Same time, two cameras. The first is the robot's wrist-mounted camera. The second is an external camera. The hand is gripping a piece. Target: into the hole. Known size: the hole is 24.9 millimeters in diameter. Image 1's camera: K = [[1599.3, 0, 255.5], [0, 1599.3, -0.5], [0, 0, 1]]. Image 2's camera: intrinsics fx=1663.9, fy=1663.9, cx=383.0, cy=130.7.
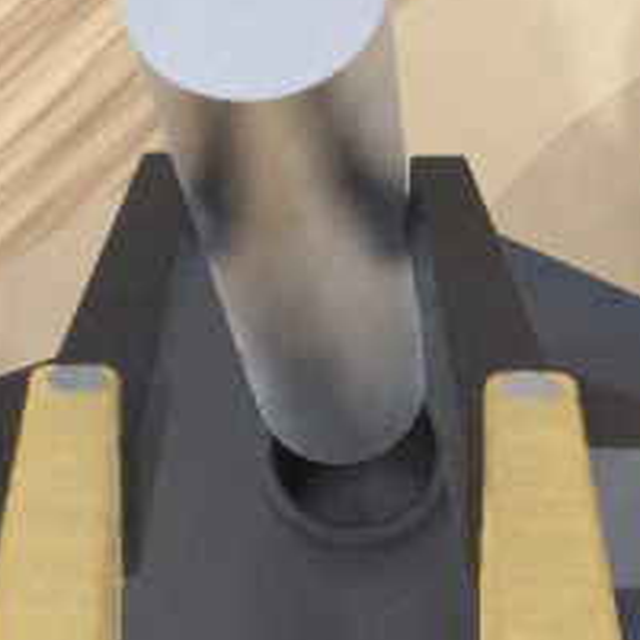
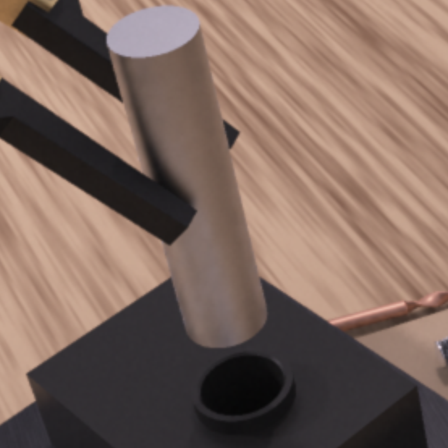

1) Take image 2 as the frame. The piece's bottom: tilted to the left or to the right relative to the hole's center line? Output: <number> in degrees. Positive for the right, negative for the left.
0
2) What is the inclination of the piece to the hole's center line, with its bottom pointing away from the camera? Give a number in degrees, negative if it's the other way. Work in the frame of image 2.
0
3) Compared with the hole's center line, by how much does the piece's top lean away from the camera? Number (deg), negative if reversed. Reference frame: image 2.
0
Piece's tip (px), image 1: (339, 379)
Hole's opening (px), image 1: (352, 441)
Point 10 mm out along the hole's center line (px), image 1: (348, 418)
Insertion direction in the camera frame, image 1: [0.11, 0.55, 0.83]
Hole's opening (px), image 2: (241, 383)
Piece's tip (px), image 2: (226, 319)
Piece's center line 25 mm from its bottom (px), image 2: (209, 252)
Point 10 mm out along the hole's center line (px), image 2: (235, 358)
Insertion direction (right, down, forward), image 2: [0.14, 0.80, 0.58]
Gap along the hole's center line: 25 mm
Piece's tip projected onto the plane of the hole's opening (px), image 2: (242, 382)
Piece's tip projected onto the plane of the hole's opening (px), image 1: (351, 439)
